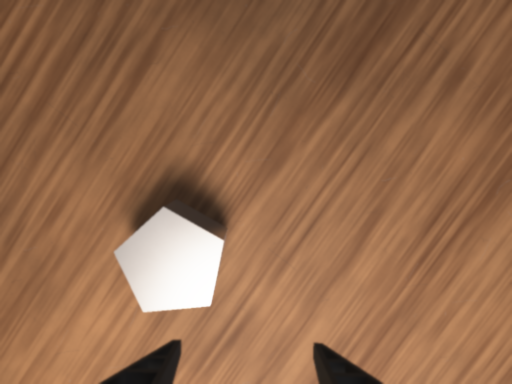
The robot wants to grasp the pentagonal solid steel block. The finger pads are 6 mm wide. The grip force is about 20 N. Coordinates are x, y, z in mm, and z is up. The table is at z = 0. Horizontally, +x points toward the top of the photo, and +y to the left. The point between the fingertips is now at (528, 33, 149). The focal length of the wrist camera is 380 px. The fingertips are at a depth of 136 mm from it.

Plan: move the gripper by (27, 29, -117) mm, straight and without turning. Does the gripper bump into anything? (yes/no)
yes

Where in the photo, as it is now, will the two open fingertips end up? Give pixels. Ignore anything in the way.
(168, 216) and (240, 218)

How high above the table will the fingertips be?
33 mm

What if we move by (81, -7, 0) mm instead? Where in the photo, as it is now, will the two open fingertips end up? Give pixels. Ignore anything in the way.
(198, 116) and (338, 120)

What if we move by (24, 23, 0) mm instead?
(112, 283) and (247, 286)

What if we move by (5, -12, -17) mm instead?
(219, 313) and (336, 316)

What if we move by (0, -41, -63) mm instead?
(283, 285) and (373, 287)
